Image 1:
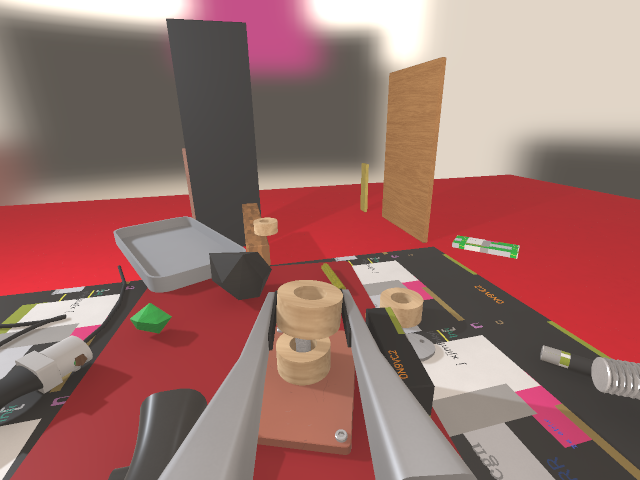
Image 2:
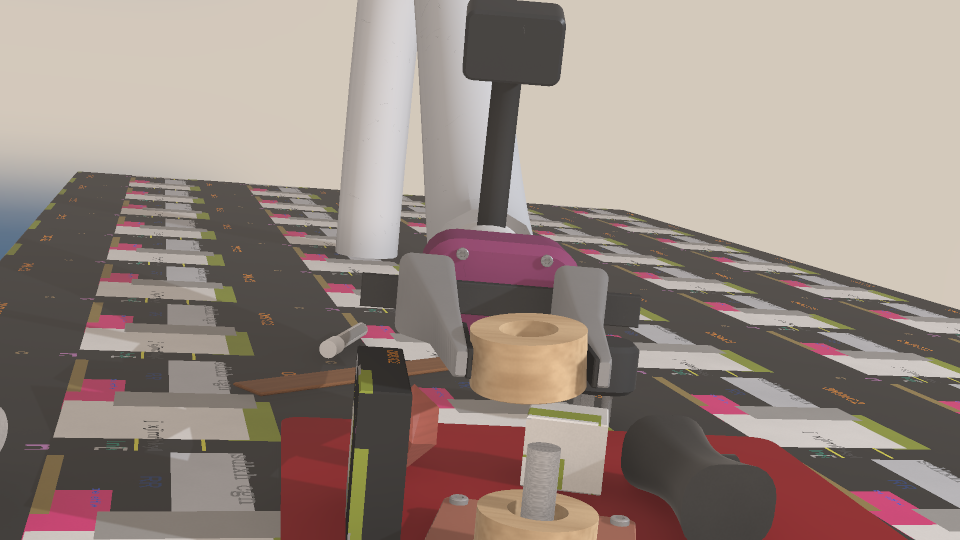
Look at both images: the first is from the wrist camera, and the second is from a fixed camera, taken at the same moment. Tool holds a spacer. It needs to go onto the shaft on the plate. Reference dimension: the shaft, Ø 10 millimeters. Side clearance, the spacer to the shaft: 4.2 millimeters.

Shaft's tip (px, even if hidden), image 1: [302, 318]
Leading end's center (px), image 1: [308, 322]
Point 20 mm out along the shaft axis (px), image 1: [301, 291]
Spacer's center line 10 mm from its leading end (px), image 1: [309, 306]
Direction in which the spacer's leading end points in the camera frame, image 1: [-0.07, 0.97, 0.25]
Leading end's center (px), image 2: [527, 385]
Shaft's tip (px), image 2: [544, 447]
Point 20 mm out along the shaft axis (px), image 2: [551, 381]
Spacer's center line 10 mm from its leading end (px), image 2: [528, 354]
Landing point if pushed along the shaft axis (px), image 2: [523, 424]
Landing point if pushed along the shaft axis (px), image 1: [308, 341]
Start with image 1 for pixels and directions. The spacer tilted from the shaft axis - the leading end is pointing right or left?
Left
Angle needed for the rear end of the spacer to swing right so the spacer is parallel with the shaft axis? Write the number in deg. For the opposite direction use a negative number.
-5
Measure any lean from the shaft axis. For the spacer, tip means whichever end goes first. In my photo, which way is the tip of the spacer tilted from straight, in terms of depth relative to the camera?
Toward the camera
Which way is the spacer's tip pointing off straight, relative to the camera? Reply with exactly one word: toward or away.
toward
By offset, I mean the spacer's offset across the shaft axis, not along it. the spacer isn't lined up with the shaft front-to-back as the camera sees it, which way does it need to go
back, away from the camera
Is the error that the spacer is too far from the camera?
No
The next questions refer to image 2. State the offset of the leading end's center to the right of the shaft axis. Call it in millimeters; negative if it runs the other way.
-6.8
